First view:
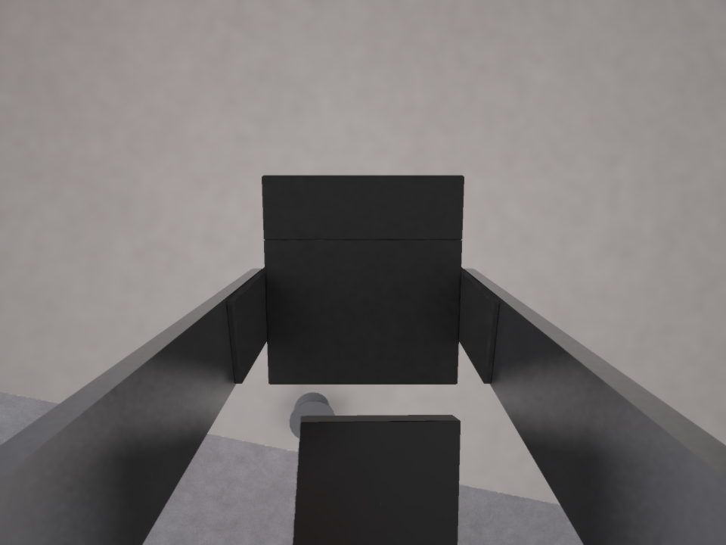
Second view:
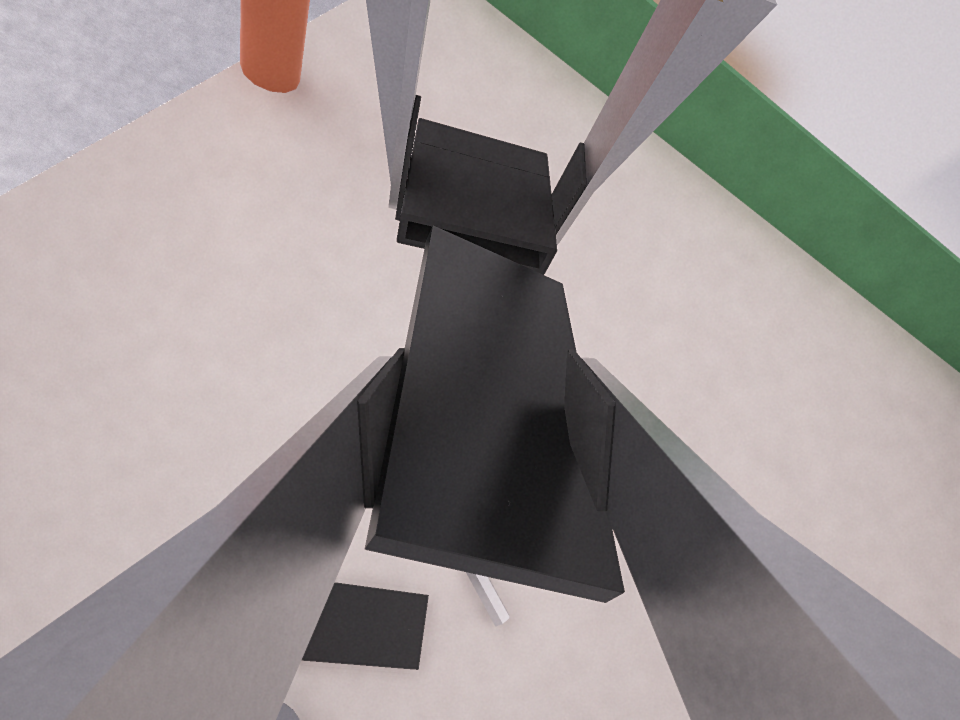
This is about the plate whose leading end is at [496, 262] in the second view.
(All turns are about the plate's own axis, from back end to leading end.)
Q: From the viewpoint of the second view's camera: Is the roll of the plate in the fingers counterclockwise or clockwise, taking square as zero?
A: clockwise

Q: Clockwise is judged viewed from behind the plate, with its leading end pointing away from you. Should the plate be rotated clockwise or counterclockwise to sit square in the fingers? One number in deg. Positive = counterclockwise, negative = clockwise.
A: 26

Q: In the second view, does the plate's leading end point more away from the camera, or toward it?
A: away
